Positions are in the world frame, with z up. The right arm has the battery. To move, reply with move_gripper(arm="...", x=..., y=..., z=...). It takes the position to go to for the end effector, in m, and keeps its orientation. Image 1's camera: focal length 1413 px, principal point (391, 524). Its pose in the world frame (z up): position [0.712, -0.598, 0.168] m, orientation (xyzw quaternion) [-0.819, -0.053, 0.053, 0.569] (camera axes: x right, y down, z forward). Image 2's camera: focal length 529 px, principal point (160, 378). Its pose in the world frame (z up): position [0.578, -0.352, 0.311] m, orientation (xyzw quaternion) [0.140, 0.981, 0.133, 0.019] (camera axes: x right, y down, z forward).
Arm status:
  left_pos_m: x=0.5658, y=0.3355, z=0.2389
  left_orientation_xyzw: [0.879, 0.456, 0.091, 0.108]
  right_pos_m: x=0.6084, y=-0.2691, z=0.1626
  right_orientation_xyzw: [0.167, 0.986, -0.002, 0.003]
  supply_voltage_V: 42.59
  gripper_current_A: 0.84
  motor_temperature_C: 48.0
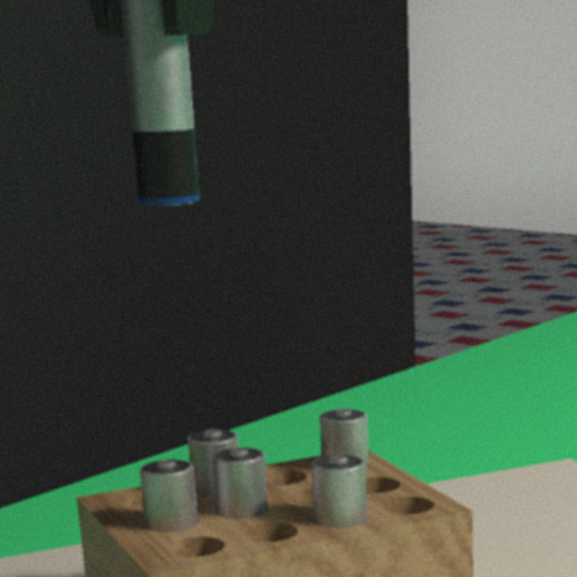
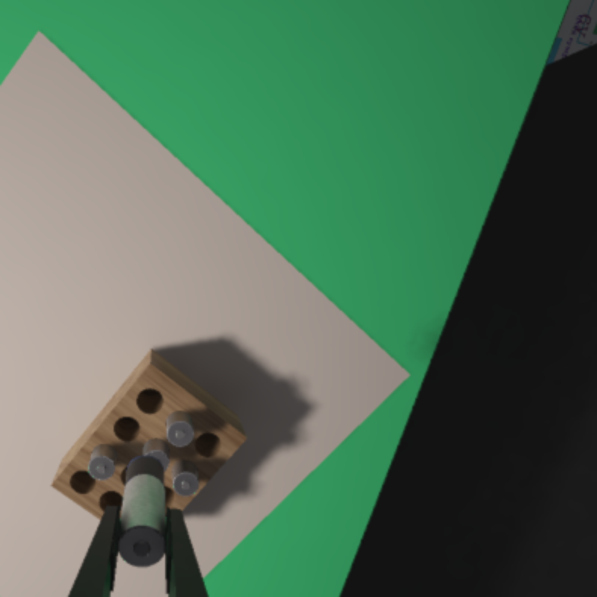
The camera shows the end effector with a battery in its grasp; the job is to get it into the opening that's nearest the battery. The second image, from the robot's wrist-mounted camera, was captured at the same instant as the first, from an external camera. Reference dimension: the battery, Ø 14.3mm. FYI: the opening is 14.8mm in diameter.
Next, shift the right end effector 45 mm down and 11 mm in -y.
move_gripper(arm="right", x=0.6084, y=-0.2801, z=0.1176)
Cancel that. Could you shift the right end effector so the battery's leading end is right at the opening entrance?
move_gripper(arm="right", x=0.6084, y=-0.2691, z=0.0750)
